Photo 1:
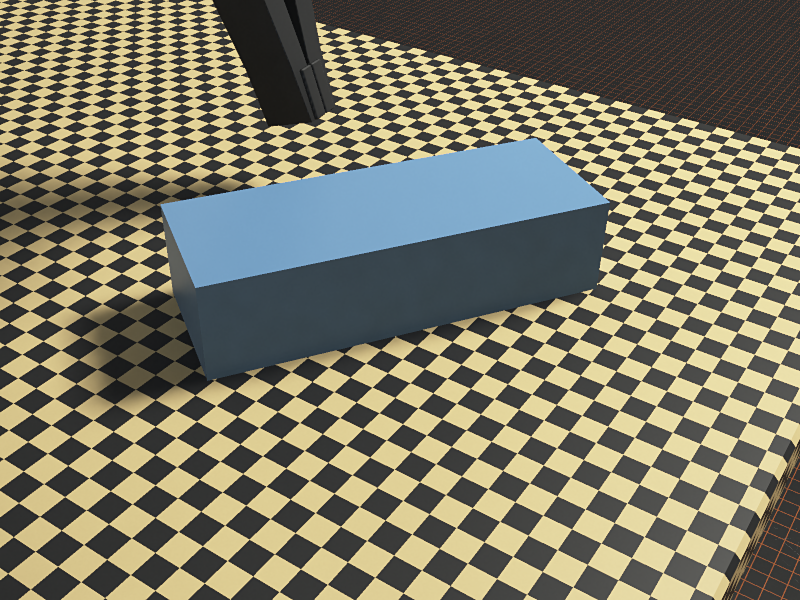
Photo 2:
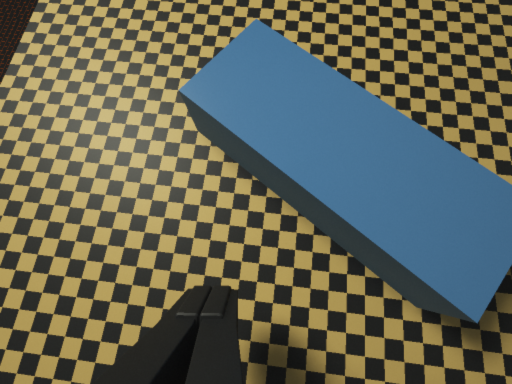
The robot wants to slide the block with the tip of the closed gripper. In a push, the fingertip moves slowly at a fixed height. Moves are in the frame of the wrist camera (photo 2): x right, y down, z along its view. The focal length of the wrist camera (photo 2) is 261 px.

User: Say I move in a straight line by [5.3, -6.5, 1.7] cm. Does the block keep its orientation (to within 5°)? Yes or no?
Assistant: Yes

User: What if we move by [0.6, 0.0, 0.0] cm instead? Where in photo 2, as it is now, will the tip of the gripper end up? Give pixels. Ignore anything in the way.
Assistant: [229, 319]

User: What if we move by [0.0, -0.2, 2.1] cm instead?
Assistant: [220, 292]

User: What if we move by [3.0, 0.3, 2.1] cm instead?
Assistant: [285, 304]

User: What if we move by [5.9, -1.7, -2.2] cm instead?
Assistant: [401, 299]

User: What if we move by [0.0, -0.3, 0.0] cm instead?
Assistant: [212, 310]
